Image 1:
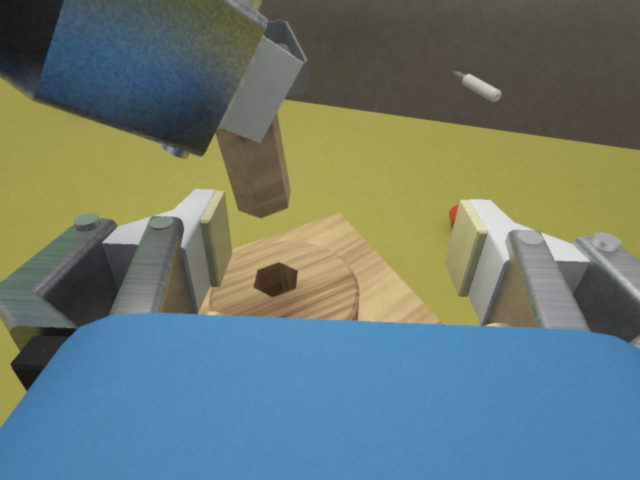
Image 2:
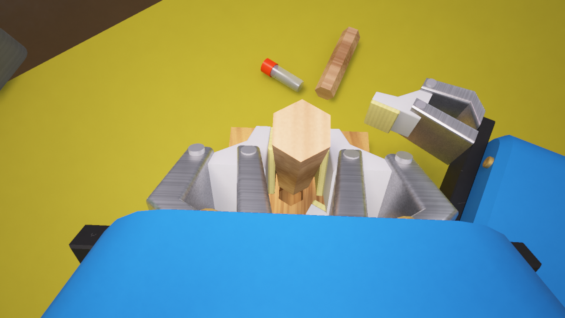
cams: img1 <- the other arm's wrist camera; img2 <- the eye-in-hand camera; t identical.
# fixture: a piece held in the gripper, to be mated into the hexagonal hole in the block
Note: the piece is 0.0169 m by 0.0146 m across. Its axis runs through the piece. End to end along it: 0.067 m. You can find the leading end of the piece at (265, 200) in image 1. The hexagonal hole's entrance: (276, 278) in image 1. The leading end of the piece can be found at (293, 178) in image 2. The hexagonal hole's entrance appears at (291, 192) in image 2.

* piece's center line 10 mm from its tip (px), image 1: (258, 171)
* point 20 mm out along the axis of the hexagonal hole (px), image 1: (270, 236)
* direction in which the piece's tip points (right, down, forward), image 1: [0.09, 0.73, 0.68]
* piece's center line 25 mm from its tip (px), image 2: (295, 166)
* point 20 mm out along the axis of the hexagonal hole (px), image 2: (292, 184)
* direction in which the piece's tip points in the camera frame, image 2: [0.01, 0.25, 0.97]
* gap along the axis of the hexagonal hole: 3.40 cm
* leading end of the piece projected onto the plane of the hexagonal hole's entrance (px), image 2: (291, 192)
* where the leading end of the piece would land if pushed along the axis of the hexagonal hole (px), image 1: (276, 279)
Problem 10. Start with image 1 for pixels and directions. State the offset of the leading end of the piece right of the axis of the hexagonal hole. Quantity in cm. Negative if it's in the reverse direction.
0.00
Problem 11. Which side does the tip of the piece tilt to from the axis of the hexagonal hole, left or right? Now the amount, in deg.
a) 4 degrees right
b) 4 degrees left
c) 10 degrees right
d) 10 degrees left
a
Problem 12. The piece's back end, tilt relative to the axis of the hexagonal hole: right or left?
left
